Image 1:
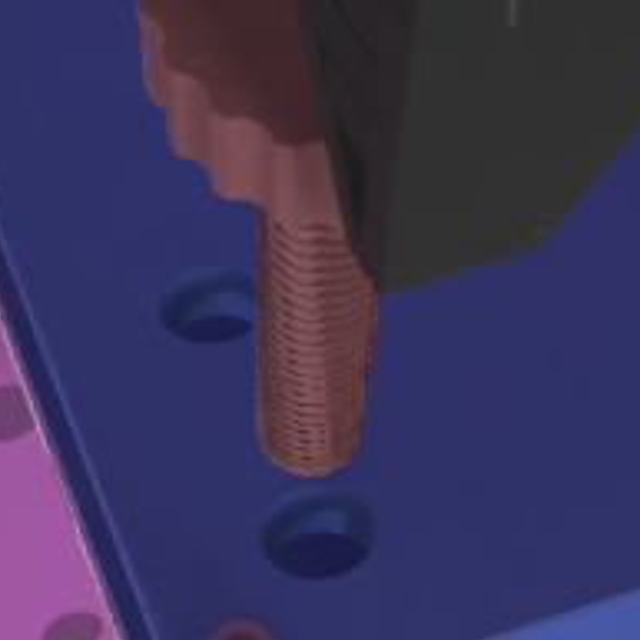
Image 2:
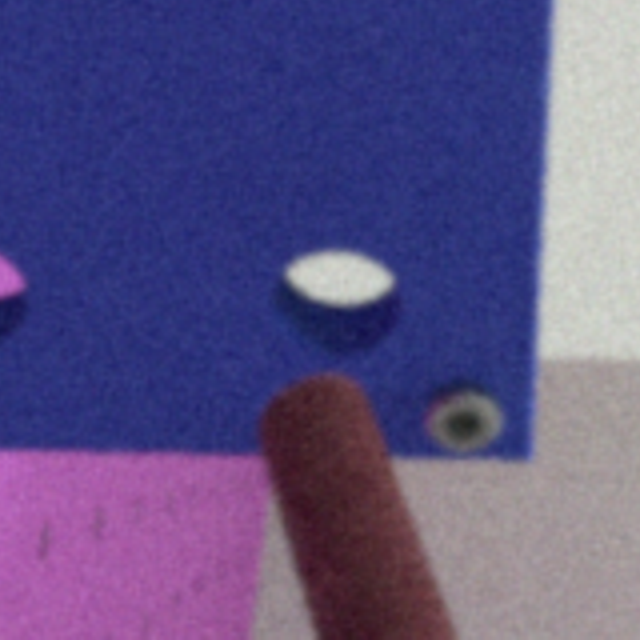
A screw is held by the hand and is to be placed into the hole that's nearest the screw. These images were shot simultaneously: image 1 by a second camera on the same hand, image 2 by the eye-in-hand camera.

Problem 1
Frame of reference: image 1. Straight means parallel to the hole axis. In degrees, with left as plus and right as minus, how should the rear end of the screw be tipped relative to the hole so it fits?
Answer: +4°
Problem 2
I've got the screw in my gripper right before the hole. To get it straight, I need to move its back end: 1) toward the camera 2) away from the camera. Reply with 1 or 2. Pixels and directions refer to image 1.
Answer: 2
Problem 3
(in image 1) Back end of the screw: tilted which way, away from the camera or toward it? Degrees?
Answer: Toward the camera, 19°
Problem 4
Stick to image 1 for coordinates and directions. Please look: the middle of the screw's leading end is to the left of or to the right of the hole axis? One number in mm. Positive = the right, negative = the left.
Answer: -0.2
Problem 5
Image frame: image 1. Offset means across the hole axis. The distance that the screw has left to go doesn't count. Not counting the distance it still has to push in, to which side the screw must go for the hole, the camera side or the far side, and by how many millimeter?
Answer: To the camera side, 0.9 mm.
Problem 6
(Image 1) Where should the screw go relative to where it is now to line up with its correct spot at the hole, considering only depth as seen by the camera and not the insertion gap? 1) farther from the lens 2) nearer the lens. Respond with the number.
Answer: 2
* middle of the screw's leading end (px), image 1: [308, 429]
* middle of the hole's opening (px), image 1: [317, 532]
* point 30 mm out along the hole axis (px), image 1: [296, 236]
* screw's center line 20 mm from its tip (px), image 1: [318, 298]
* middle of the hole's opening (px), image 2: [337, 305]
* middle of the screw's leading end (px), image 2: [311, 416]
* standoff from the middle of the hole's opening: 11.0 mm
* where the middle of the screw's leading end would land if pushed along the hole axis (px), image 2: [324, 304]
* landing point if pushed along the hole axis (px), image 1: [314, 523]
